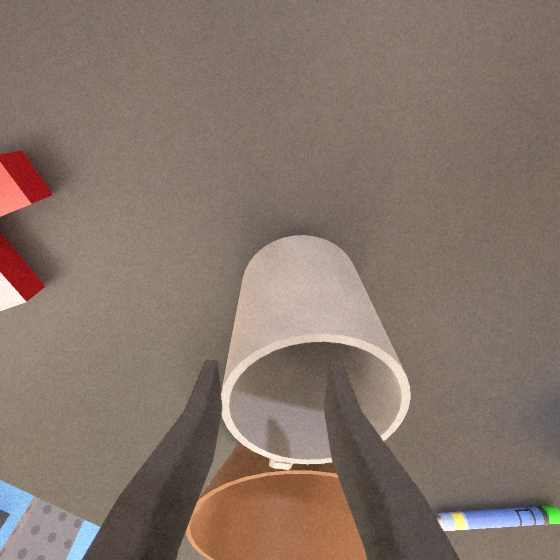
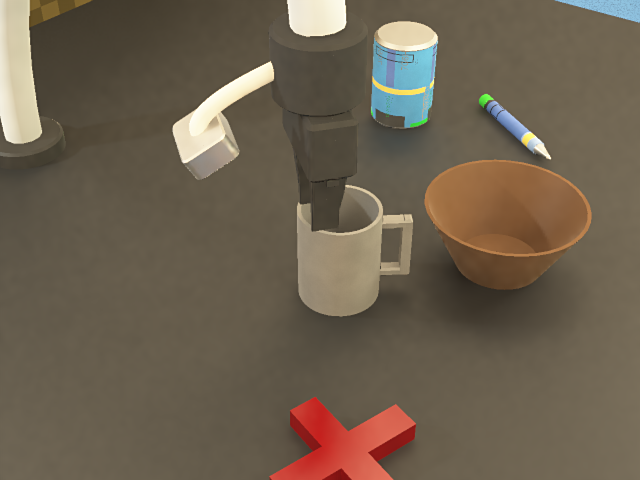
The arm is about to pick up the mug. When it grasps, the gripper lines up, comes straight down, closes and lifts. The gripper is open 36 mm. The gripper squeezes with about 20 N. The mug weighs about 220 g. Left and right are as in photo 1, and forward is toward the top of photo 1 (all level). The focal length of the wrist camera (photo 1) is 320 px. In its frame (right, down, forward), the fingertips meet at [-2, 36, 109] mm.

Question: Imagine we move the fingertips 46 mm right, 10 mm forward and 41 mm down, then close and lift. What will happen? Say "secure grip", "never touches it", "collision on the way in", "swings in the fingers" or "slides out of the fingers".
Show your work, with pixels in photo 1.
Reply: Open fingertips: [337, 296] and [418, 297]
Their height above the table: 64 mm
Way in: a finger hits the mug at [340, 335].
Answer: collision on the way in
